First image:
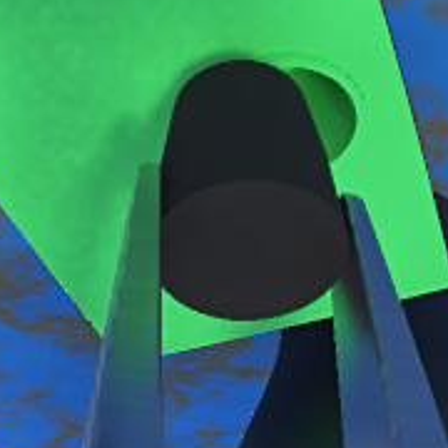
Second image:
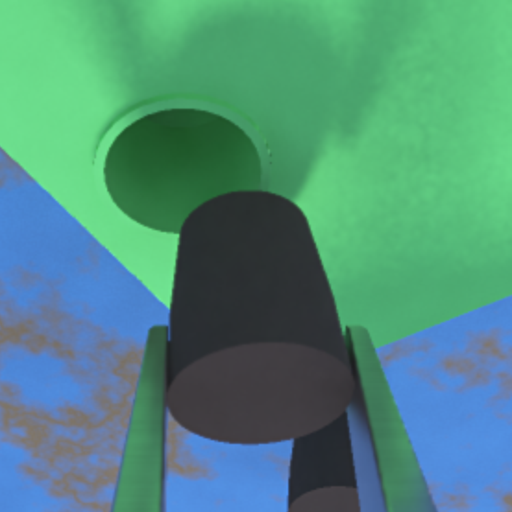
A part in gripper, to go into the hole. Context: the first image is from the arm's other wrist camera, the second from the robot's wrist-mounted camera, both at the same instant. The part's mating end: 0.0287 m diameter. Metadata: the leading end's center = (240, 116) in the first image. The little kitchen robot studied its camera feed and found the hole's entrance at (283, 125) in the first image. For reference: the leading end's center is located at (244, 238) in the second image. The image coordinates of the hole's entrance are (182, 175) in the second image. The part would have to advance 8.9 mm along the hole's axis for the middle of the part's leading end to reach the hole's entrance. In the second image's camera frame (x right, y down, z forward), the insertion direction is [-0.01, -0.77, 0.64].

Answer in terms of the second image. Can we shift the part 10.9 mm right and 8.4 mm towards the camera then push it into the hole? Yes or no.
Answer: No. That move goes the wrong way. Tilt the part's rear end 4° towards the camera, pivoting on its leading end. Shift the part 10.9 mm left and 8.4 mm towards the camera. Then slide it straight in.
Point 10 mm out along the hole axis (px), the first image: (287, 160)
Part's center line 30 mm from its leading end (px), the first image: (248, 231)
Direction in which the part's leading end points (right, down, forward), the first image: [0.01, -0.67, 0.74]
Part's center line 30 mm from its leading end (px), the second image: (257, 370)
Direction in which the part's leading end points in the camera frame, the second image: [-0.04, -0.81, 0.59]
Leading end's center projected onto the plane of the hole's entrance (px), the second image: (241, 206)
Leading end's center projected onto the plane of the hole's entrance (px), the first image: (237, 85)

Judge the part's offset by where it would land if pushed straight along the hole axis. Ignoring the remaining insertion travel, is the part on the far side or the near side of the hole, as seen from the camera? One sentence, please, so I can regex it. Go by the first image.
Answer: It is on the near side.

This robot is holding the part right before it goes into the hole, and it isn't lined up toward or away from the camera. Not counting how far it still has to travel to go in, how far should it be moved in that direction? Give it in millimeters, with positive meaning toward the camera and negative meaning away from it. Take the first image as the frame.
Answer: -11.3 mm
